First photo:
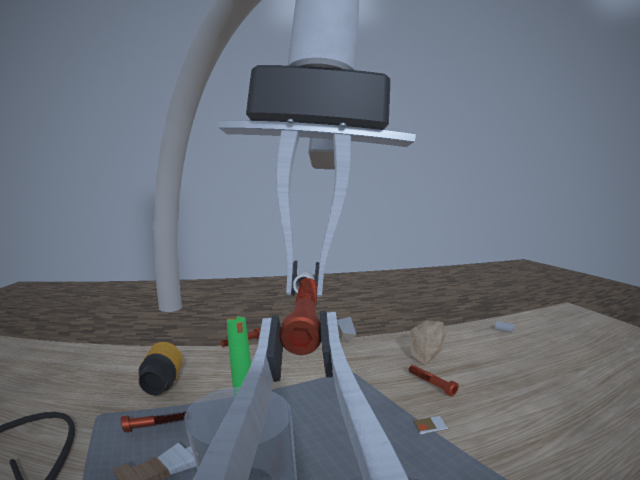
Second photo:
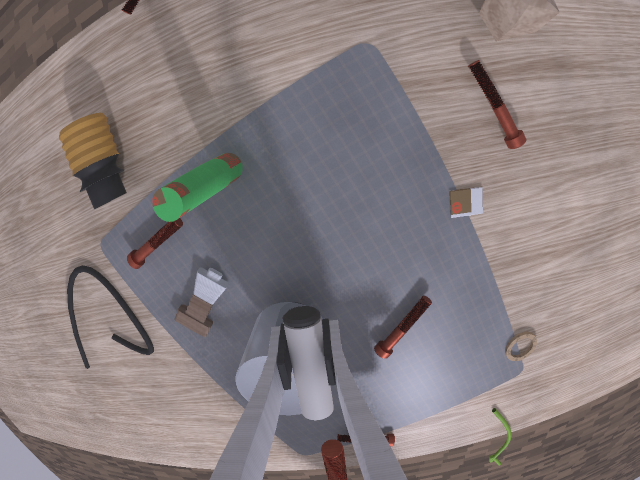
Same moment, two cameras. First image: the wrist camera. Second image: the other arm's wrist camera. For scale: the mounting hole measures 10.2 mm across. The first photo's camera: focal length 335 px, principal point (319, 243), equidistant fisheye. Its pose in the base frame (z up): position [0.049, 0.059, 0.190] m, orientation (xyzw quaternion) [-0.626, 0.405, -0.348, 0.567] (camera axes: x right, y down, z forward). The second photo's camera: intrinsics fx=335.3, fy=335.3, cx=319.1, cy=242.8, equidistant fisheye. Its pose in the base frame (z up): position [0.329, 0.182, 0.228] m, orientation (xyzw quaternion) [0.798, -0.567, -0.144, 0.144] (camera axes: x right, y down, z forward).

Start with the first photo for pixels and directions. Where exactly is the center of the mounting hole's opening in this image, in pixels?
(303, 284)

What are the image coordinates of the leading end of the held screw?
(308, 286)

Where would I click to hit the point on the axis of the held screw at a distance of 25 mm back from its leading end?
(306, 301)

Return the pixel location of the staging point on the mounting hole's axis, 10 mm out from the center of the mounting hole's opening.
(303, 286)

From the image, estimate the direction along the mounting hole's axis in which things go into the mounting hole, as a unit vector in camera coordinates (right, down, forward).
[-0.01, 0.04, 1.00]

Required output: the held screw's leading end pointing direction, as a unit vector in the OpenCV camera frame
[0.01, -0.16, 0.99]

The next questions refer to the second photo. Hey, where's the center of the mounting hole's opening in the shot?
(317, 409)

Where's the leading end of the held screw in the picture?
(332, 448)

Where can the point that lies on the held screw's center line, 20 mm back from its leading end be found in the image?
(335, 467)

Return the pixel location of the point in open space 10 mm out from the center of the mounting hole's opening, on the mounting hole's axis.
(320, 426)

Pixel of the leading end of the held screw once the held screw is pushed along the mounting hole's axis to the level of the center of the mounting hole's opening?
(325, 410)

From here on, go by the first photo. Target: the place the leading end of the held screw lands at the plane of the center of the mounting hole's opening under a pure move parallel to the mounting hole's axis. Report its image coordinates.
(309, 283)

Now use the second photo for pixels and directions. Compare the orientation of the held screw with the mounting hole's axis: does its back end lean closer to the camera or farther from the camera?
farther

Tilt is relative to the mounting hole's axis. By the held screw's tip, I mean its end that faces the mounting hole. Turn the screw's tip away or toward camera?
away

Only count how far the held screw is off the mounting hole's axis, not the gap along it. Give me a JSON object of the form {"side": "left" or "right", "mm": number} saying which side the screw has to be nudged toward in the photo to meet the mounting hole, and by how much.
{"side": "left", "mm": 3.1}
